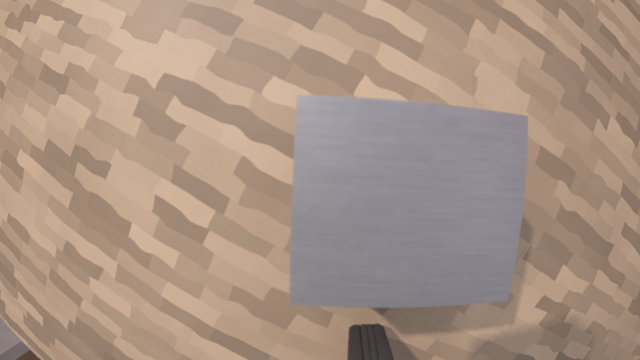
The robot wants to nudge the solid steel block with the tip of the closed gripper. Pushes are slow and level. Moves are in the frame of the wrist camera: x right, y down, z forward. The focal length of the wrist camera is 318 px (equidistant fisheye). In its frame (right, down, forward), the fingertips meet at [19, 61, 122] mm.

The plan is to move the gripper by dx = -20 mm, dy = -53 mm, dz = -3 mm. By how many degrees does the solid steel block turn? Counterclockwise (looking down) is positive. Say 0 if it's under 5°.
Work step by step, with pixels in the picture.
The push goes from [365, 327] to [318, 203].
In the picture, it goes mostly up.
The center of mass is at [392, 194]. Projected to the push's height, it's at [379, 187].
The push's line passes left of the center of mass.
Pushing up, left of the center of mass, turns it clockwise.
Answer: -25
